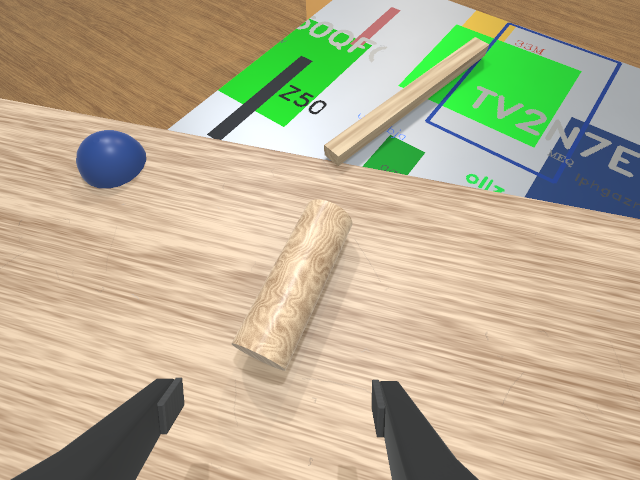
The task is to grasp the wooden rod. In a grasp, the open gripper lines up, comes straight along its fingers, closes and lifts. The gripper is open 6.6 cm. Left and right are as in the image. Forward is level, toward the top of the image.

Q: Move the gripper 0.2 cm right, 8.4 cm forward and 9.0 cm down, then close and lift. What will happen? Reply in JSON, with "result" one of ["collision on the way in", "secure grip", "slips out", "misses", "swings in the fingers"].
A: {"result": "secure grip"}

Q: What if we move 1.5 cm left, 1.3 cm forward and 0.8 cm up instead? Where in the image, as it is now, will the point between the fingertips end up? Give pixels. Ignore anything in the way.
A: (234, 349)

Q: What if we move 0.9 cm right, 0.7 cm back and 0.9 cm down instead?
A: (303, 415)
